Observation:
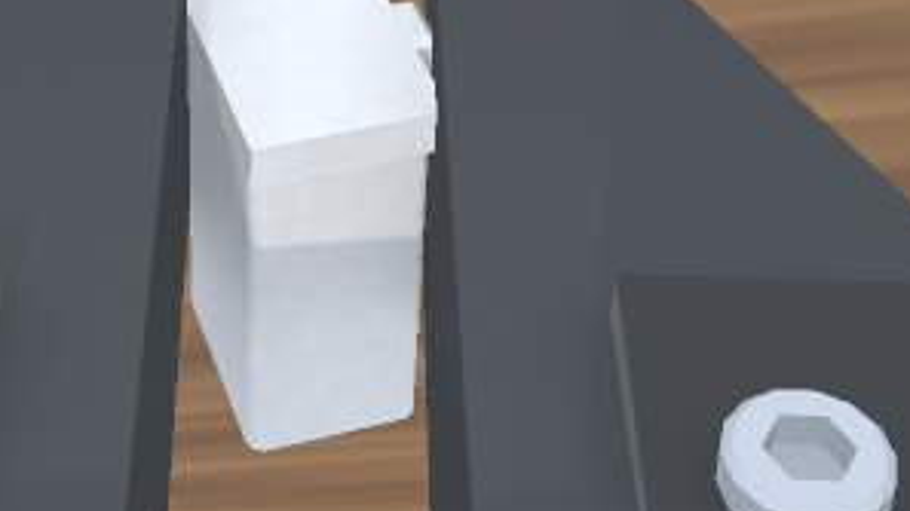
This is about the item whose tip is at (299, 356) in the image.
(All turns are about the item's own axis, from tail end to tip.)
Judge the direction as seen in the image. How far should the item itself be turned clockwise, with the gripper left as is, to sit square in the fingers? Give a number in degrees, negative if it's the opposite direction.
19
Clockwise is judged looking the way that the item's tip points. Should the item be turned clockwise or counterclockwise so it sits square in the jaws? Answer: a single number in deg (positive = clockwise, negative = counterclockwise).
19
